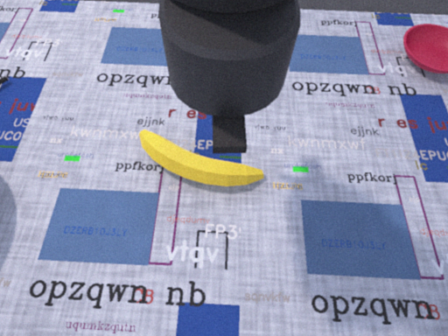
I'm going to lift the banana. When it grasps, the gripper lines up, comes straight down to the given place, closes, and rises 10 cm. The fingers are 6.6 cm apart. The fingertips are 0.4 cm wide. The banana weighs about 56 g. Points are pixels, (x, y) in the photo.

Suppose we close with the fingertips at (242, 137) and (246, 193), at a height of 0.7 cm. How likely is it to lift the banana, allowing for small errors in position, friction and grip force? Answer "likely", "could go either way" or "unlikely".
likely
